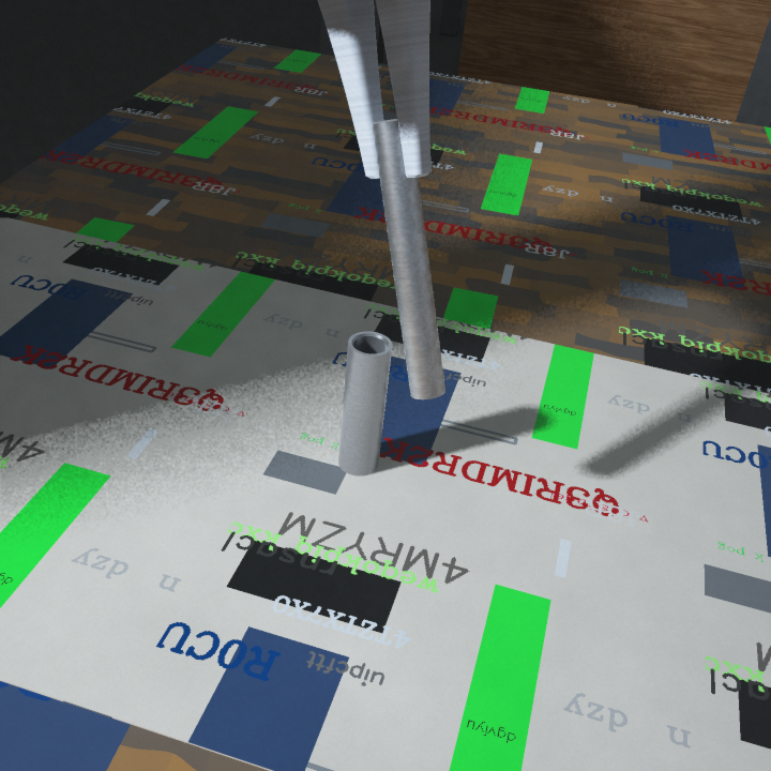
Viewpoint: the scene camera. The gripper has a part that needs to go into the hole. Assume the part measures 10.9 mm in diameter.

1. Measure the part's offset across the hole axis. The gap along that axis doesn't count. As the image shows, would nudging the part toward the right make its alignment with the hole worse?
Yes
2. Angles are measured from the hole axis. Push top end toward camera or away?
toward
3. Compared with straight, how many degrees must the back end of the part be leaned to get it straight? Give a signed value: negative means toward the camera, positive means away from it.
-16°
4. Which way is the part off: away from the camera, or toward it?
toward
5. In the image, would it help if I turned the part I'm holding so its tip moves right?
No
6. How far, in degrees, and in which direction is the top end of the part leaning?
15° to the left
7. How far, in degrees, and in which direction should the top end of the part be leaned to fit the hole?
15° to the right
